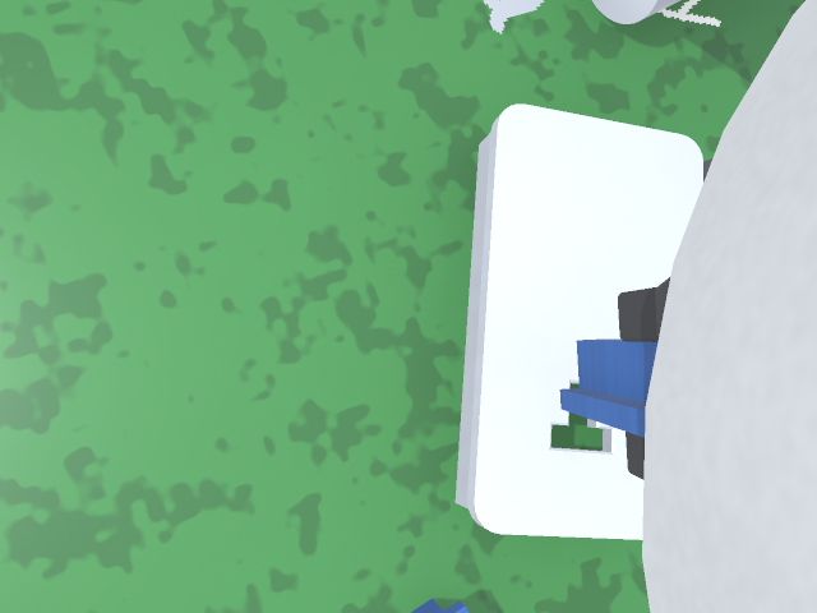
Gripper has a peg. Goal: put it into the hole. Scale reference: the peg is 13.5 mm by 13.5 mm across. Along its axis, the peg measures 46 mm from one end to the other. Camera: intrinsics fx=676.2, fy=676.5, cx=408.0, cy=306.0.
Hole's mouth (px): x=583, y=416
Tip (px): x=592, y=373
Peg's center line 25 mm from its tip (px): x=647, y=381
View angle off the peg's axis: 21°
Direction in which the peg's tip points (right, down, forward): [-0.09, 0.04, 0.99]
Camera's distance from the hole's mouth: 15.5 cm
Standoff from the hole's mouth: 14.1 mm
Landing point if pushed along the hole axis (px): x=560, y=375
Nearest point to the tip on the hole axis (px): x=618, y=418
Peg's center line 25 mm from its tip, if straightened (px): x=668, y=367
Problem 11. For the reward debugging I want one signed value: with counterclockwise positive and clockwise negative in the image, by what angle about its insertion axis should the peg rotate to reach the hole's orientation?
-8°
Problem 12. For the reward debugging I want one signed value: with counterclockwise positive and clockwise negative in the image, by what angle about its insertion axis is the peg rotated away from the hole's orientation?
8°
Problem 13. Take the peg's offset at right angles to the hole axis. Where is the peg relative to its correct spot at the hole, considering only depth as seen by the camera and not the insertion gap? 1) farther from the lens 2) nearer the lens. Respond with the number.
2
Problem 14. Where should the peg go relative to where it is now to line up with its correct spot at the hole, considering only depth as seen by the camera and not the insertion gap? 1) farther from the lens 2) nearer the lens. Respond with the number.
1
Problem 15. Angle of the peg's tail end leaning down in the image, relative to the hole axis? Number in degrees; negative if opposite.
5
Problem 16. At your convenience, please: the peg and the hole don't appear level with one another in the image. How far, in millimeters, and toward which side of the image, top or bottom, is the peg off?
Toward the top, 8.9 mm
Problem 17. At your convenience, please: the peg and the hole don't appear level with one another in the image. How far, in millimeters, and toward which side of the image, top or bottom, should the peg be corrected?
Toward the bottom, 8.9 mm
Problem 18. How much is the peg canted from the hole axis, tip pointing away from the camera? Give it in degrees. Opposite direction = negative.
9
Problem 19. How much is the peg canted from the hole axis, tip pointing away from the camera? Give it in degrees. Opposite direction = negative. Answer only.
9
